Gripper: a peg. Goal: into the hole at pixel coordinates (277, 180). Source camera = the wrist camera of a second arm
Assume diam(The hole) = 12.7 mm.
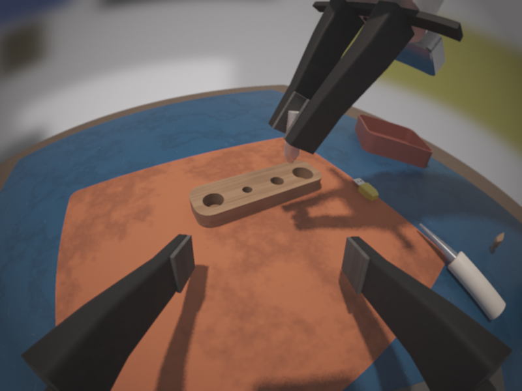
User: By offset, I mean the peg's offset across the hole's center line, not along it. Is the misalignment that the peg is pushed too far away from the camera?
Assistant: No
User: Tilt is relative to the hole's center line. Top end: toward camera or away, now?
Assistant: away
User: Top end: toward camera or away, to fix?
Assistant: toward
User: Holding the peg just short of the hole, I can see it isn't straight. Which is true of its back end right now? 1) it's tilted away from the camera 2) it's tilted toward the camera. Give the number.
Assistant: 1
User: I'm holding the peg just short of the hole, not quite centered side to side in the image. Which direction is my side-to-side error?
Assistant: Rightward.
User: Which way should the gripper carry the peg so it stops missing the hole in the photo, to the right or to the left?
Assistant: It should carry it to the left.
